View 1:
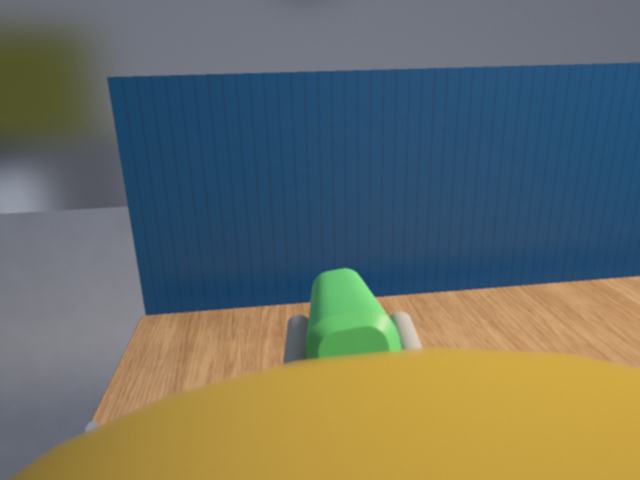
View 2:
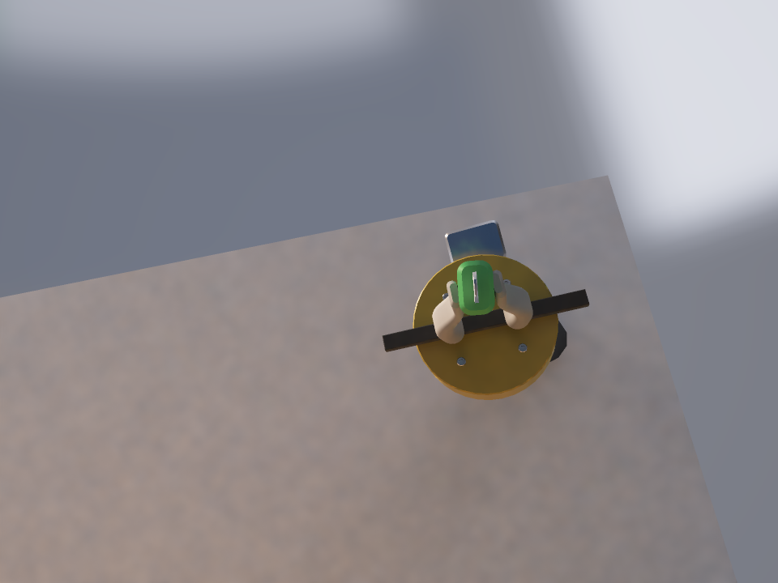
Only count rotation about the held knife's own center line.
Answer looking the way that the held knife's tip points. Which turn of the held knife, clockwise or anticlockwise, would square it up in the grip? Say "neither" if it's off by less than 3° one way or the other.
Clockwise
